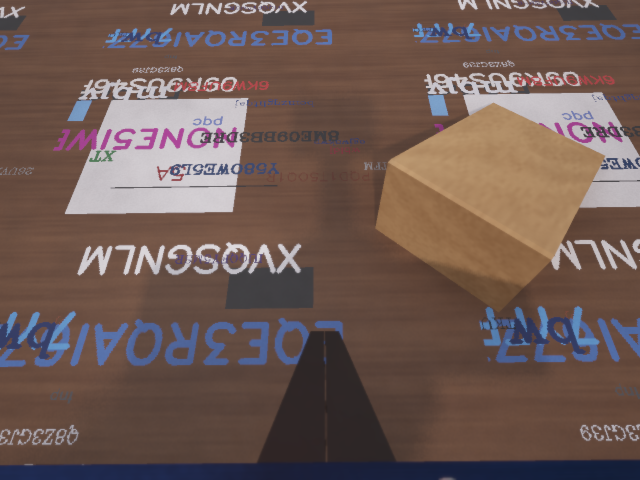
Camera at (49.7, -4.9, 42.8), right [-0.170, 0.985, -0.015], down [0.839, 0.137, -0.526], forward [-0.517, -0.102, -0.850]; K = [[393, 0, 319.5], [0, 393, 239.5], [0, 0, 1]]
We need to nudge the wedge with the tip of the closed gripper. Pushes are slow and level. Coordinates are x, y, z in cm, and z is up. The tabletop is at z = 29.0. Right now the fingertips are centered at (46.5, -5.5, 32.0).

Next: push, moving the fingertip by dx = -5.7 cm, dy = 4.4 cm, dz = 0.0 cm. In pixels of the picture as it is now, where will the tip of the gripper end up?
(478, 202)

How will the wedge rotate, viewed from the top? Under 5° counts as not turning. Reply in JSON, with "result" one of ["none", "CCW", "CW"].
{"result": "none"}
